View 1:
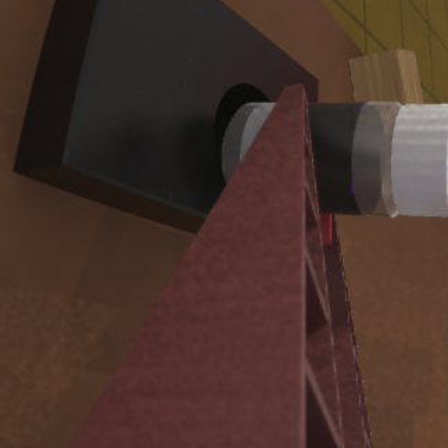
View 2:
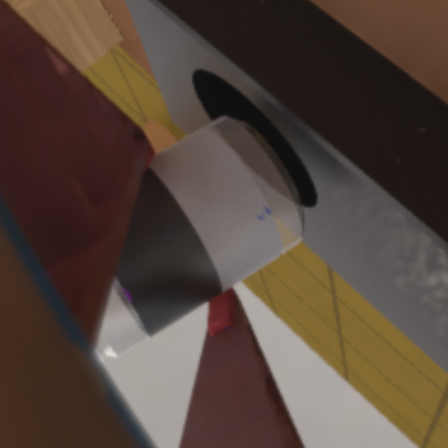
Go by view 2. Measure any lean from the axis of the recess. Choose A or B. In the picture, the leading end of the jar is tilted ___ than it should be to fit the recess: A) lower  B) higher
A
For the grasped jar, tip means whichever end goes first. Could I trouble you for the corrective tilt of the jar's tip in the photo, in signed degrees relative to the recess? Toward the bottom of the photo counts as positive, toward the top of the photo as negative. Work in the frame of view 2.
-10°
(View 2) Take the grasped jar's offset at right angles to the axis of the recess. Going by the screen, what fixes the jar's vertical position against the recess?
Bring it higher
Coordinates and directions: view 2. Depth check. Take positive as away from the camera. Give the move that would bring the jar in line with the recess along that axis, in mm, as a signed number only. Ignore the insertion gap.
+10.1
